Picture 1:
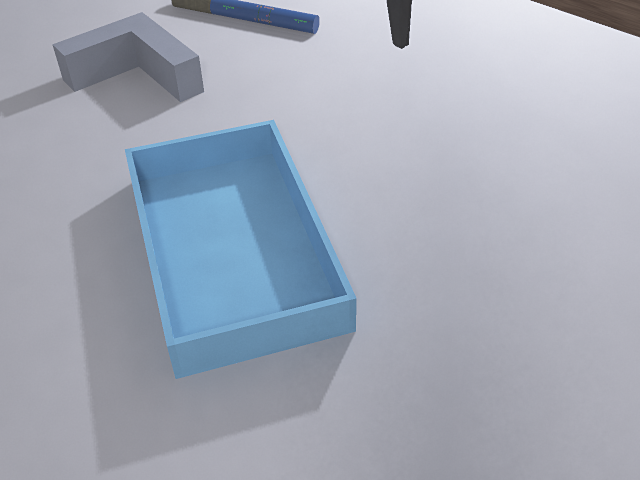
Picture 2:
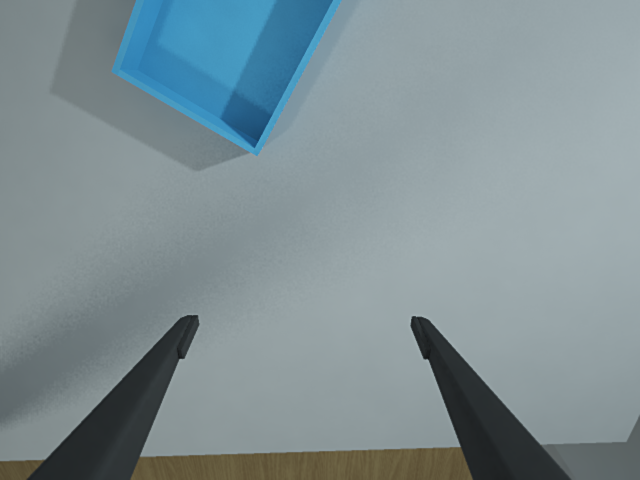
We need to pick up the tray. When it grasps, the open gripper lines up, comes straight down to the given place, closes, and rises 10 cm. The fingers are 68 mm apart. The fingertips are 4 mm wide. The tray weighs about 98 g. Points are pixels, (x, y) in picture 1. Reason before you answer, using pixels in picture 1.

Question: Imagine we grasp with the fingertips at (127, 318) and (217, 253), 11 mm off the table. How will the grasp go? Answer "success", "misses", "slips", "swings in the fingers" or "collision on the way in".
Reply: Way in: clear.
The fingers overlap it by 18 mm from their tips.
Width at the pads: 6 mm
Once gripped, the pads press on it about 15° from head-on.
Weight: about 98 g
Center of mass: (231, 239), 60 mm horizontally from the middle of where it's gripped
That's more twist than the pads can resist.
Answer: swings in the fingers
